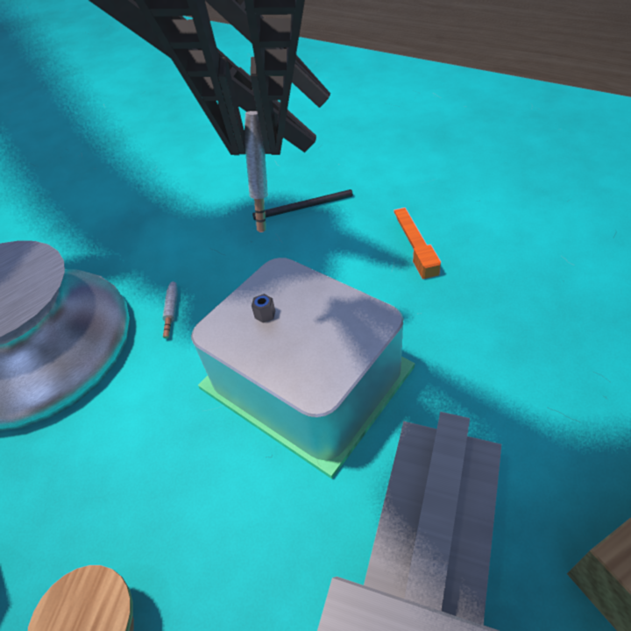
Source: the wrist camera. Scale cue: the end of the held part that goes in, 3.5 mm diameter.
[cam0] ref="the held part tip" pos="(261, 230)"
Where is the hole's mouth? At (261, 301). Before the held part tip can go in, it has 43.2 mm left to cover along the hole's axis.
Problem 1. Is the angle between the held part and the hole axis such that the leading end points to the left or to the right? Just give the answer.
Left
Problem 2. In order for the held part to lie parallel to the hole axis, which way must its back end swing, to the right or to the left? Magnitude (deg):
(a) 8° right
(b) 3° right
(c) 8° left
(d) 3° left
c
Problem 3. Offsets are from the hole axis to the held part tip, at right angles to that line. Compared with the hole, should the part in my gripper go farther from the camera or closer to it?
It should go farther from the camera.
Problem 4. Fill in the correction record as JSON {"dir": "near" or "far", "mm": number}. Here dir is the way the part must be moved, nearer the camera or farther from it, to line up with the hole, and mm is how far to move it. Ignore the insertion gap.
{"dir": "far", "mm": 6.3}
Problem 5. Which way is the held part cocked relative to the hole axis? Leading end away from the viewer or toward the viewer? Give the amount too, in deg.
11° toward
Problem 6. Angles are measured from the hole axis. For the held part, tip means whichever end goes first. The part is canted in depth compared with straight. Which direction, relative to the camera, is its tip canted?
Toward the camera
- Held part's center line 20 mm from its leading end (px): (257, 179)
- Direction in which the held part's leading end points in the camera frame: [0.01, 0.81, 0.58]
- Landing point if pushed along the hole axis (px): (279, 307)
